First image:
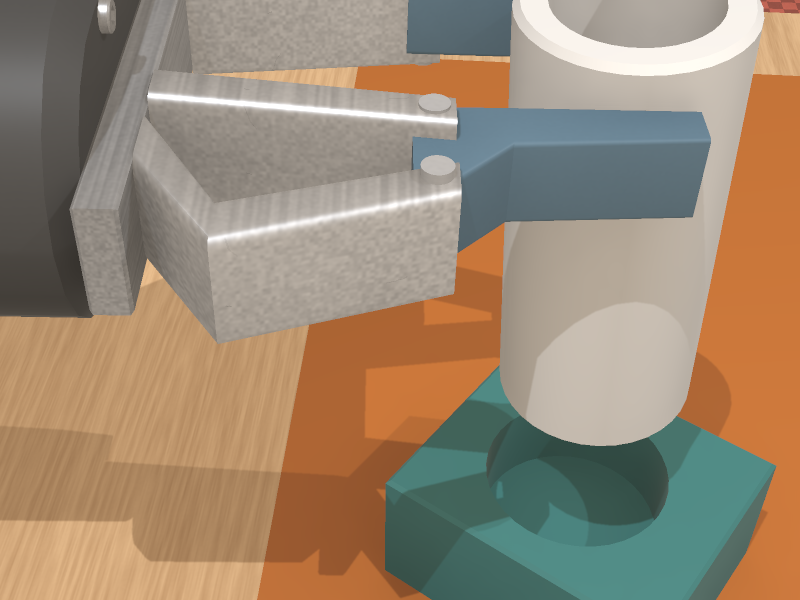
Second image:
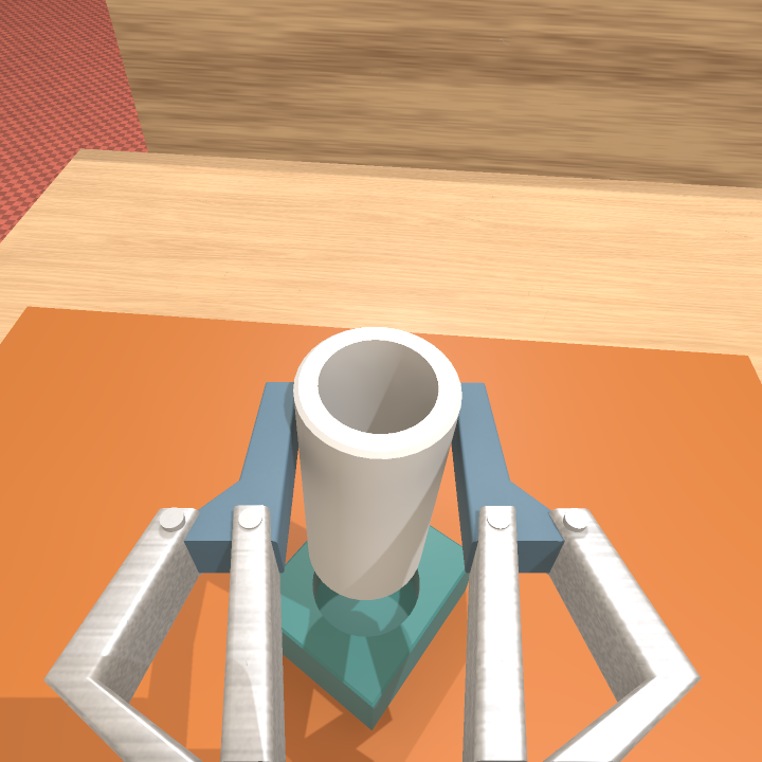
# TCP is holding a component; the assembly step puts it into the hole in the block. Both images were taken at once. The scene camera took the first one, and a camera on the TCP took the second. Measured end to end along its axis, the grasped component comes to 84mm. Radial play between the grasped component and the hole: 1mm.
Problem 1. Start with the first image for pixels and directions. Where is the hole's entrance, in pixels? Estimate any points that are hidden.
[576, 471]
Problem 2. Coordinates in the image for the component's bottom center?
[593, 372]
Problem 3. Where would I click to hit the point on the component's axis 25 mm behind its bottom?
[604, 281]
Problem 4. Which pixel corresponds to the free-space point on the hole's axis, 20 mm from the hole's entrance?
[587, 409]
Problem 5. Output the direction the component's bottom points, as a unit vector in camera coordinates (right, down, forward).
[0.04, 0.71, 0.70]
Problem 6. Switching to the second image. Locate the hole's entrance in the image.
[366, 581]
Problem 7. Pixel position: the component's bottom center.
[365, 543]
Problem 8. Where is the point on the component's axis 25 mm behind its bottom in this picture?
[368, 507]
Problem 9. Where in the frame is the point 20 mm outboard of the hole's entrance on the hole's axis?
[366, 557]
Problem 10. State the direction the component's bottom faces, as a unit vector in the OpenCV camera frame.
[-0.06, 0.63, 0.77]
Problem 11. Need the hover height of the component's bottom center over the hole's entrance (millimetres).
30.5
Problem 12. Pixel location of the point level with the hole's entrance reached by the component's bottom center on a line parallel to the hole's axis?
[365, 581]
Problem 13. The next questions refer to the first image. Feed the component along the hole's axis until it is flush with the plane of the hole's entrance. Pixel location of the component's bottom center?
[576, 470]
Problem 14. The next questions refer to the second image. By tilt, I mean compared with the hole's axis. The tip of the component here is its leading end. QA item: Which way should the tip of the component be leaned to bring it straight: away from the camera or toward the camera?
The tip should be leaned 3° toward the camera.
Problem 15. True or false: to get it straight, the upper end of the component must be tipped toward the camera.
False
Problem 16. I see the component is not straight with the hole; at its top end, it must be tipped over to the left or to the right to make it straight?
It must be tipped to the left.
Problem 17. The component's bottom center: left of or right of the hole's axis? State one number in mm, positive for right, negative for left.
-0.4
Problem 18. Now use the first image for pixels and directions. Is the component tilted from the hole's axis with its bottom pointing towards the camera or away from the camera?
away
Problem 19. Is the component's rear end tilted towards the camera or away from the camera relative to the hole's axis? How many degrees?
2° towards
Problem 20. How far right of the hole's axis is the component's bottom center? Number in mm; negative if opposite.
-0.1
